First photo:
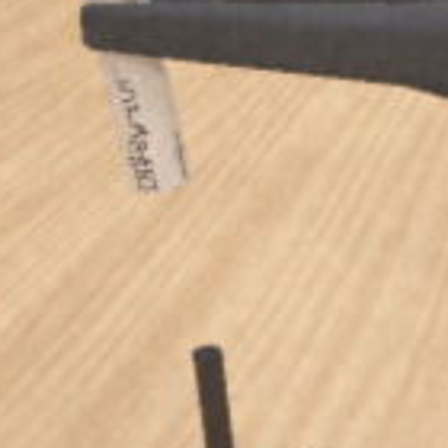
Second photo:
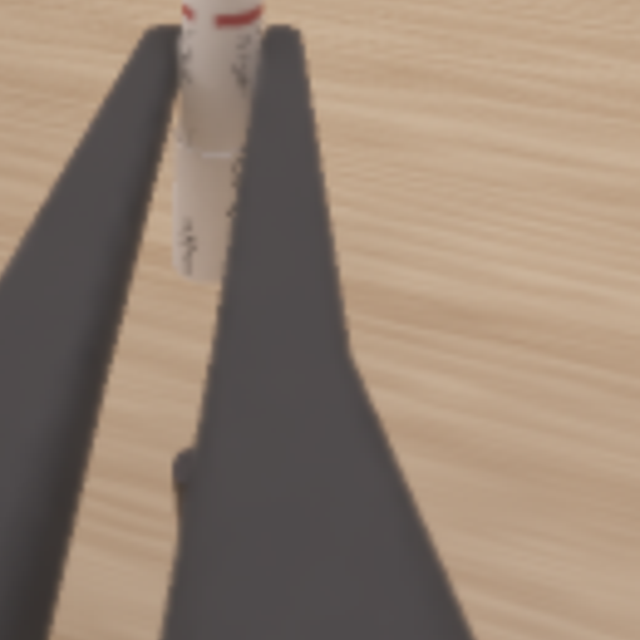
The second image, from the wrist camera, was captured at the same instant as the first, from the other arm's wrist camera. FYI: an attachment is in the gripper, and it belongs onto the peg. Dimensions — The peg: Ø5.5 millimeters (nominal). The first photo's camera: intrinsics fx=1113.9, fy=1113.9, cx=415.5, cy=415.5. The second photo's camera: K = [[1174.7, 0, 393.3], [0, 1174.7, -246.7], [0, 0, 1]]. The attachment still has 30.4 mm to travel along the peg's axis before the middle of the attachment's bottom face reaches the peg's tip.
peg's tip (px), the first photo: (207, 352)
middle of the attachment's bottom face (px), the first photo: (161, 183)
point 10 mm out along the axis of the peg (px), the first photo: (200, 303)
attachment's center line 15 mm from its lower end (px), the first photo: (139, 93)
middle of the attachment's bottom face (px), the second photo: (212, 257)
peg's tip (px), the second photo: (192, 464)
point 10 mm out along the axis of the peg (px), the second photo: (186, 408)
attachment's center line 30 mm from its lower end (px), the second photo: (221, 43)
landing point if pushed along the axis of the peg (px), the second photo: (227, 435)
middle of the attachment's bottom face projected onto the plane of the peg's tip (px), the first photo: (184, 342)
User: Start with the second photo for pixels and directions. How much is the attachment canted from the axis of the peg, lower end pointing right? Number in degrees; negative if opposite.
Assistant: -6
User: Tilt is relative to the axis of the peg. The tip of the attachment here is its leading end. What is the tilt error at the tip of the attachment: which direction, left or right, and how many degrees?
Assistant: Left, 6°
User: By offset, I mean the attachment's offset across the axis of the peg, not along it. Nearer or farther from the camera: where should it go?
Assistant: nearer
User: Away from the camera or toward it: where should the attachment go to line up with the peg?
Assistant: Toward it
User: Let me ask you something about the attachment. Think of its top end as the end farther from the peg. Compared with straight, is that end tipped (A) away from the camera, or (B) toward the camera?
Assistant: A
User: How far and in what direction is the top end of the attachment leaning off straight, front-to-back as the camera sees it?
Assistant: 5° away from the camera
